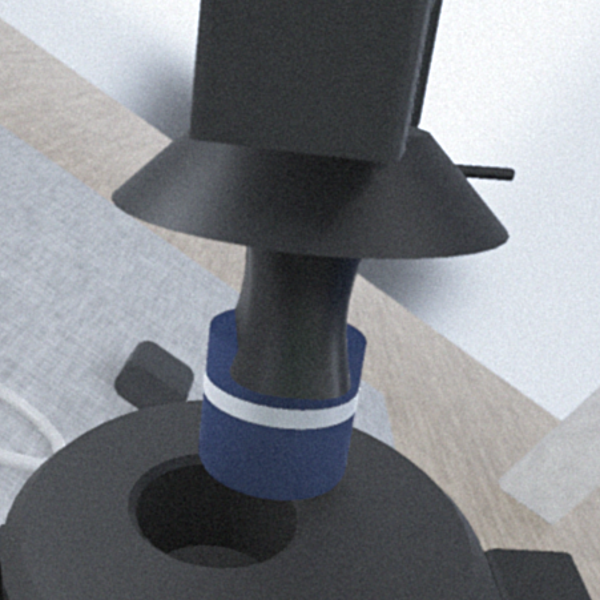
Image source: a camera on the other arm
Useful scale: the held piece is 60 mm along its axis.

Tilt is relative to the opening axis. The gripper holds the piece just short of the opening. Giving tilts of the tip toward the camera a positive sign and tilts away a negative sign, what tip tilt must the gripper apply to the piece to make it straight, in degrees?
-5.8°

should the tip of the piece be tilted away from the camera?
yes

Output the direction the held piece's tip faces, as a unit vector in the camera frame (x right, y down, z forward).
[-0.06, 0.93, 0.37]

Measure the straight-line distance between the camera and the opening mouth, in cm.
9.5 cm

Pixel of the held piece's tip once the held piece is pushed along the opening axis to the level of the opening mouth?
x=269, y=468

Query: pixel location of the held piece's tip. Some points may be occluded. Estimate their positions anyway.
x=270, y=461

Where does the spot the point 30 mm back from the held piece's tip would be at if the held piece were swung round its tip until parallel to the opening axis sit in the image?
x=294, y=242

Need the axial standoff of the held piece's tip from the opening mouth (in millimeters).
1 mm

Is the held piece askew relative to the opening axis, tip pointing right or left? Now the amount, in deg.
Left, 1.3 degrees

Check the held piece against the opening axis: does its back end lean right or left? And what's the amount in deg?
Right, 1.3 degrees

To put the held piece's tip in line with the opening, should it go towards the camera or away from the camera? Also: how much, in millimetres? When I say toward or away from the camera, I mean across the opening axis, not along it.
Towards, 9 mm

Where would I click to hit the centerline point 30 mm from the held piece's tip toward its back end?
x=299, y=235

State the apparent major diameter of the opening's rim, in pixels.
162 px

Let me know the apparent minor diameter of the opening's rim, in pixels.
103 px

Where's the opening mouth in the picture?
x=216, y=504

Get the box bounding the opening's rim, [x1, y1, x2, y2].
[135, 457, 298, 561]

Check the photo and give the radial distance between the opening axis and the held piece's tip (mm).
11 mm
